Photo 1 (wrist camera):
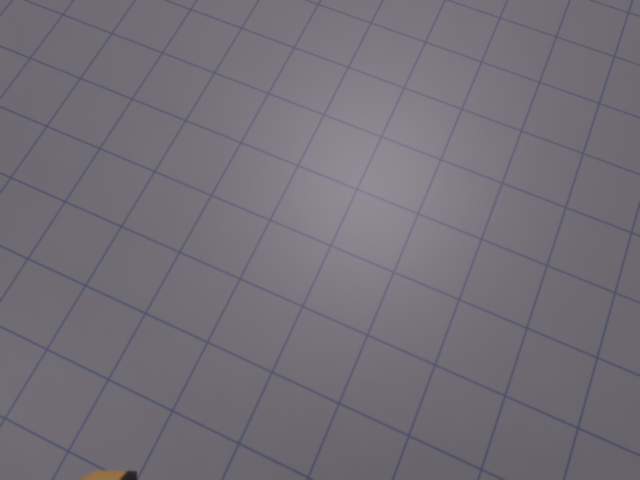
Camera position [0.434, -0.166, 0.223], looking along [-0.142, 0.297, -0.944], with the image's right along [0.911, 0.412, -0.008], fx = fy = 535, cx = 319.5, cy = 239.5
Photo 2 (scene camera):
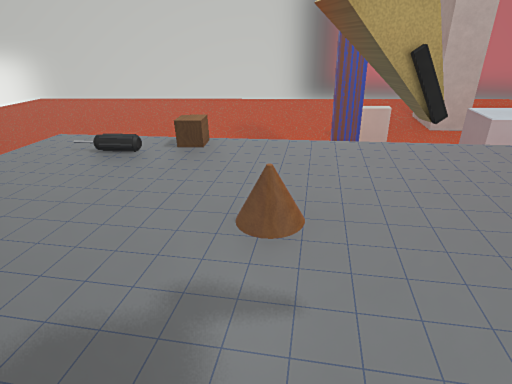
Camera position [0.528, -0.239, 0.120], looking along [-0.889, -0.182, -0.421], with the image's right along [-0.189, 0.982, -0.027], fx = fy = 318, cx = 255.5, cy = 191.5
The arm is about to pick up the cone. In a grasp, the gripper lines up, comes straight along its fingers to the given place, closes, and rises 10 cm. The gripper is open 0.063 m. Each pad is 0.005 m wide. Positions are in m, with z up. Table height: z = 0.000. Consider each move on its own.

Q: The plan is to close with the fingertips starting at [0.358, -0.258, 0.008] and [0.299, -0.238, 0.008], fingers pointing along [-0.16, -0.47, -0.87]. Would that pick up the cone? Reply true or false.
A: false

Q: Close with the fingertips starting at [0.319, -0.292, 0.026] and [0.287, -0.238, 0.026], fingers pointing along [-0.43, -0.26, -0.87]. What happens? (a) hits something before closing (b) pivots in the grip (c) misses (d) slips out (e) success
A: d
